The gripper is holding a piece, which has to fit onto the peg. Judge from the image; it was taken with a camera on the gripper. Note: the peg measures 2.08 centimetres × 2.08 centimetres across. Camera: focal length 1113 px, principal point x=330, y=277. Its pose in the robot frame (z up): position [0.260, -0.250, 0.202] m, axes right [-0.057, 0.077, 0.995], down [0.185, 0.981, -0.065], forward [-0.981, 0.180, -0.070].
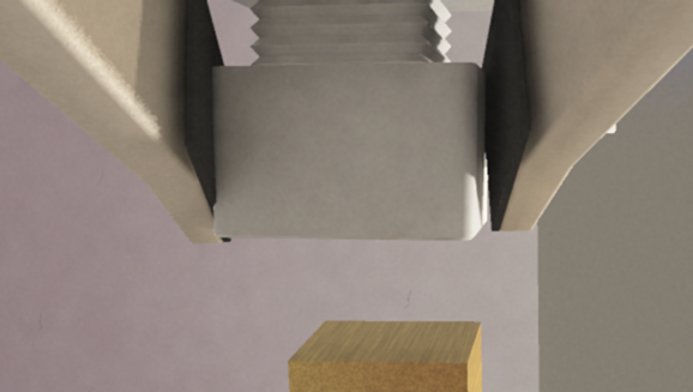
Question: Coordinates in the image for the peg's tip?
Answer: x=389, y=340

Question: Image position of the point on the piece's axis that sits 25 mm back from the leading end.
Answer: x=360, y=37

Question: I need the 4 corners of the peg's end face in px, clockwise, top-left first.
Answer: x=325, y=320, x=480, y=321, x=467, y=363, x=287, y=360

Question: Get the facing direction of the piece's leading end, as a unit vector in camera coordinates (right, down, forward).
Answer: [0.00, 0.99, 0.12]

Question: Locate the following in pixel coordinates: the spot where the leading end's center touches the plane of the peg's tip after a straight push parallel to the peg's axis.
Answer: x=363, y=318

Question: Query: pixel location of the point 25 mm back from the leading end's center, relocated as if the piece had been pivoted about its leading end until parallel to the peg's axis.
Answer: x=352, y=36

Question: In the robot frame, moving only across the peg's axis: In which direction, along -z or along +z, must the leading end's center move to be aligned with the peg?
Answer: +z

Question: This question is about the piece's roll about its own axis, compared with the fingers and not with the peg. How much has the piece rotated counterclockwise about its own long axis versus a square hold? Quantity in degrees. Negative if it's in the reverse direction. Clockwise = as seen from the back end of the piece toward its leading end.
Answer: -9.6

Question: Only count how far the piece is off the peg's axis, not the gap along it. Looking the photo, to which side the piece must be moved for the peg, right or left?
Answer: Right

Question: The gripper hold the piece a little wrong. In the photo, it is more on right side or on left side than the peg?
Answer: Left side

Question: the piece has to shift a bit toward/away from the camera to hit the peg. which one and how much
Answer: toward, 12.9 mm

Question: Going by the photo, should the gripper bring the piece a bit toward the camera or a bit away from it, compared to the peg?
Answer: A bit toward the camera, 12.9 mm.

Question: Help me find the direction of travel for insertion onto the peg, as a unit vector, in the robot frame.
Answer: [0.00, 1.00, -0.04]

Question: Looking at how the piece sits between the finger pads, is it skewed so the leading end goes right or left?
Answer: left

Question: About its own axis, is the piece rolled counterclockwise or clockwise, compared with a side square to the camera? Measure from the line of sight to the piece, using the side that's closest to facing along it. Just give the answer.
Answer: clockwise

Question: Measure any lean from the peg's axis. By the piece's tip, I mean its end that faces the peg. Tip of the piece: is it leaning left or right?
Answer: Left.

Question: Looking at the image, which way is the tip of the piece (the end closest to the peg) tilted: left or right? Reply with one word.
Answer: left

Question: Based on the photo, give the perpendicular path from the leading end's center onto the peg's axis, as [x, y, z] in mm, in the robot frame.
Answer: [12.8, 0.1, 3.6]

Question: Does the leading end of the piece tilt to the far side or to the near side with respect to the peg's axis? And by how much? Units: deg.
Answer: near side, 3.6°

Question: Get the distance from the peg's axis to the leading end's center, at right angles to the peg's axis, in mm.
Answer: 13.3 mm
